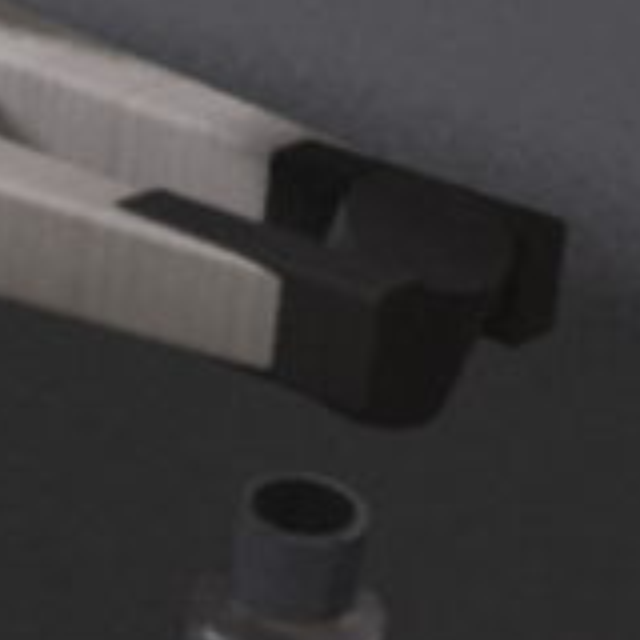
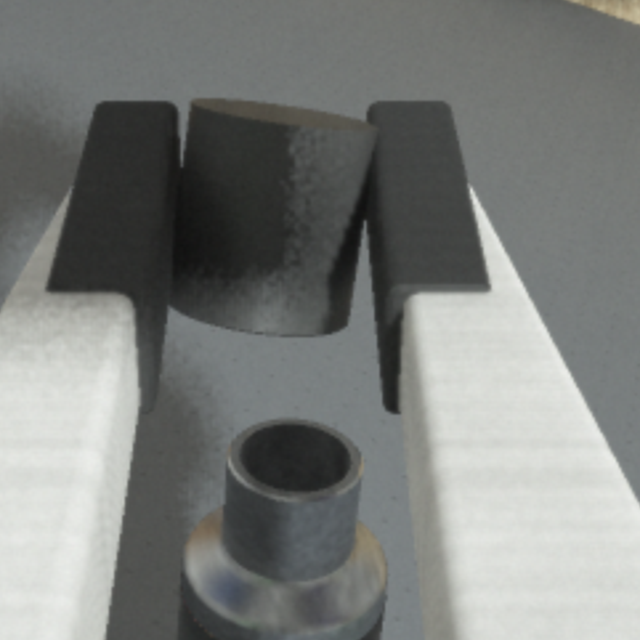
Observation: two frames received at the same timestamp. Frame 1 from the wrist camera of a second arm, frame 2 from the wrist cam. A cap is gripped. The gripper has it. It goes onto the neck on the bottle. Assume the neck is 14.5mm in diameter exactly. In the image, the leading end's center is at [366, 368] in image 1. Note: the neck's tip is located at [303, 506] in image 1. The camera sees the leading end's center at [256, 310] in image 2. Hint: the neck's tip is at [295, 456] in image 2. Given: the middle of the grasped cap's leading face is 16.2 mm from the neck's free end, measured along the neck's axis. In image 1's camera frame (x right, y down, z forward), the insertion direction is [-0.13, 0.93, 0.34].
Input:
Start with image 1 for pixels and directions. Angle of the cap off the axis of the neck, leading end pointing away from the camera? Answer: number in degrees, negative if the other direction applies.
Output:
12
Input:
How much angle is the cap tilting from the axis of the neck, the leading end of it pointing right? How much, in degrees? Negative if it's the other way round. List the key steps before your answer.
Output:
Leading end at [366, 368]
20 mm back along its center line: [427, 232]
If it were straight, that would be at [391, 202]
The difference has a component of 39.3 px right
At about 9.43 px/mm, that's 39.3 / 9.43 = 4.2 mm
Its back end leans asin(4.2 / 20) = 12° that way, so its leading end points left
Answer: -12
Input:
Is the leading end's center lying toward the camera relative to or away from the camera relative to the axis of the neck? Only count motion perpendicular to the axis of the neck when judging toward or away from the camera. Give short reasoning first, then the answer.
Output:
Image 1: leading end at [366, 368], neck at [303, 506]
Image 2: leading end at [256, 310], neck at [295, 456]
Let g be the gap along the axis, d the offset away from image 1's camera, and s the offset to the right in image 1
s ≈ 4.6 mm
In image 1 it looks 15.6 mm out along the axis: 0.86 g + 0.51 d = 15.6
In image 2 it looks 14.1 mm out along the axis: 0.8 g - 0.34 d + 0.49 s = 14.1
Solving: g = 16.2 mm, d = 3.3 mm
Answer: Away
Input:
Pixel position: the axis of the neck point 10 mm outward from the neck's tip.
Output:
[315, 426]
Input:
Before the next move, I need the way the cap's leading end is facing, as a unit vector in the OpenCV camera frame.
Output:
[-0.32, 0.79, 0.52]
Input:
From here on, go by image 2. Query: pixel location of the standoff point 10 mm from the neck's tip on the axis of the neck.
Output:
[303, 377]
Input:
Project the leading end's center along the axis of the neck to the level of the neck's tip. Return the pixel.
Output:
[246, 441]
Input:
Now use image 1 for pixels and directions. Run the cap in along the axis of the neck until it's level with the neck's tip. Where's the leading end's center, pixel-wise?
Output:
[347, 497]
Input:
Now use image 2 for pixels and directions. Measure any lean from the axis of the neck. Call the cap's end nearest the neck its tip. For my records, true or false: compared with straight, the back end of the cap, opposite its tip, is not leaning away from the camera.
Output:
False
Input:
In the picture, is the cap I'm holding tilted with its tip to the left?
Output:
Yes
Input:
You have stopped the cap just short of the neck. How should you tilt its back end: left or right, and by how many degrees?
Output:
Left, 3°
